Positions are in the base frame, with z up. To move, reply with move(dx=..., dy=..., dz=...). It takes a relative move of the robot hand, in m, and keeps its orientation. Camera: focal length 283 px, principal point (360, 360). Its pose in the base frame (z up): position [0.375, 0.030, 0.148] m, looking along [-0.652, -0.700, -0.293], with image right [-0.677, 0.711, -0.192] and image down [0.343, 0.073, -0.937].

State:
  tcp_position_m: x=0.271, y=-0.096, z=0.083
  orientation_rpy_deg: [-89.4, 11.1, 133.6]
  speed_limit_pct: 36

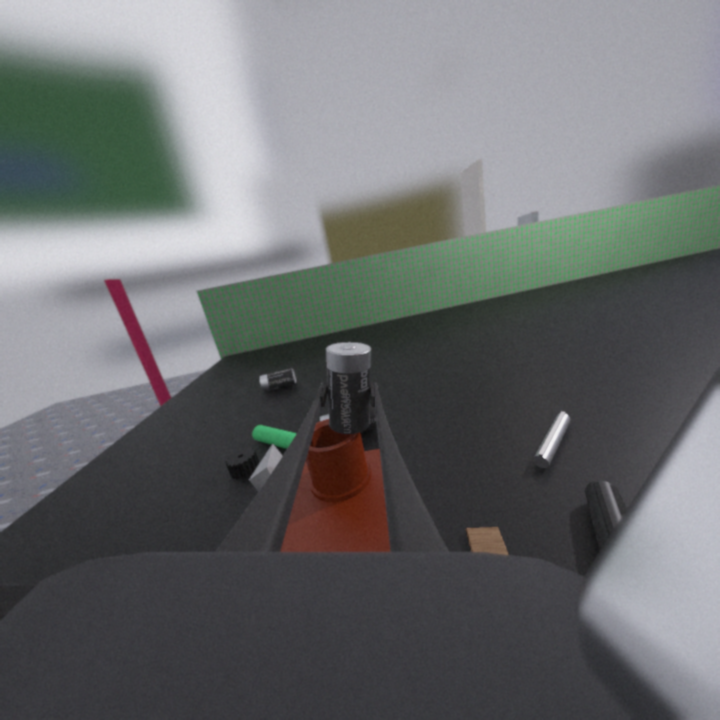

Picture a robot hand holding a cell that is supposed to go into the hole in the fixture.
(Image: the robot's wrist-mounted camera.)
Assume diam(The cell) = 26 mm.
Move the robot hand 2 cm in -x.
move(dx=-0.020, dy=0.000, dz=0.000)
